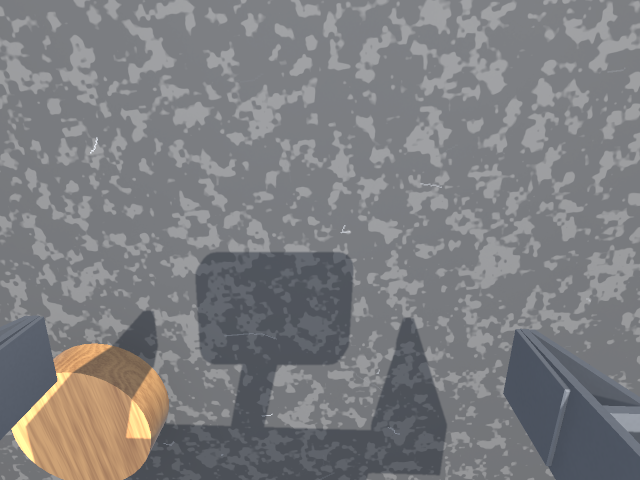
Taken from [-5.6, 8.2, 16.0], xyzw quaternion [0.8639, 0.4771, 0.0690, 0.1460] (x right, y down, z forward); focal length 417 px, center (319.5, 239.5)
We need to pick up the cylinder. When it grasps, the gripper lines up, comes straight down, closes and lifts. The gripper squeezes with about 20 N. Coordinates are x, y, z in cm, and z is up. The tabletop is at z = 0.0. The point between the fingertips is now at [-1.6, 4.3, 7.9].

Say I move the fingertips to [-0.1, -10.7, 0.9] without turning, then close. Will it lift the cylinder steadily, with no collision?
No

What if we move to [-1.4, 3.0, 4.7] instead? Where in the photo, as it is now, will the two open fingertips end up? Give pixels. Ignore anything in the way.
[88, 315] and [426, 324]
